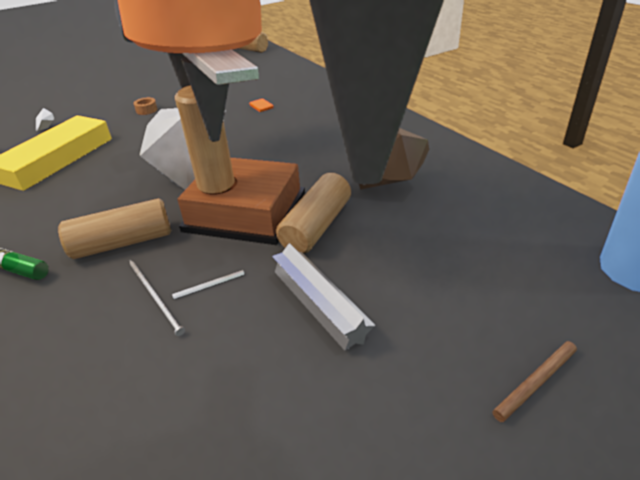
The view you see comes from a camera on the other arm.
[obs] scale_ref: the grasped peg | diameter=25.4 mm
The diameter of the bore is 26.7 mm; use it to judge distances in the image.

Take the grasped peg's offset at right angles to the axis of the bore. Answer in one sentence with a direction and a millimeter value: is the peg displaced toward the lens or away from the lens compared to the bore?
It is displaced 4.0 mm toward the lens.
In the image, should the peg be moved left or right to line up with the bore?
Right
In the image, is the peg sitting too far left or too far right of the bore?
Left
